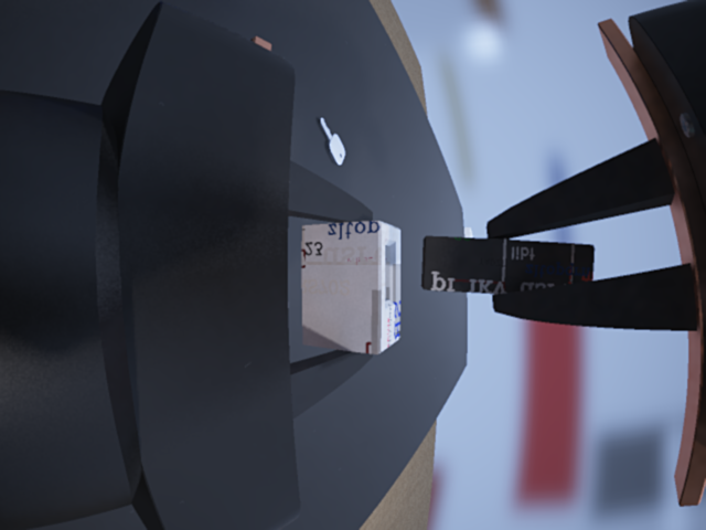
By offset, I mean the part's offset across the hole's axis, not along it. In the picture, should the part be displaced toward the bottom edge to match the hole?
Yes
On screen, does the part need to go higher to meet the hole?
No
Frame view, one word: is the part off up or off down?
up
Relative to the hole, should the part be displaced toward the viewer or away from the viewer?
Away from the viewer
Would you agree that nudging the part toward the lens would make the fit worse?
Yes
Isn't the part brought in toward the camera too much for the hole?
Yes
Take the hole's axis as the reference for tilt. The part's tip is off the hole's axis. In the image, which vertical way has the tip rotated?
Up
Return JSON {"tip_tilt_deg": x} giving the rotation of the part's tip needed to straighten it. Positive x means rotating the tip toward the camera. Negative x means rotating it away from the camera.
{"tip_tilt_deg": -6}
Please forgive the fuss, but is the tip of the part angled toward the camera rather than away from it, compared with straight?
Yes
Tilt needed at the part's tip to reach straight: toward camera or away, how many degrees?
Away, 6°
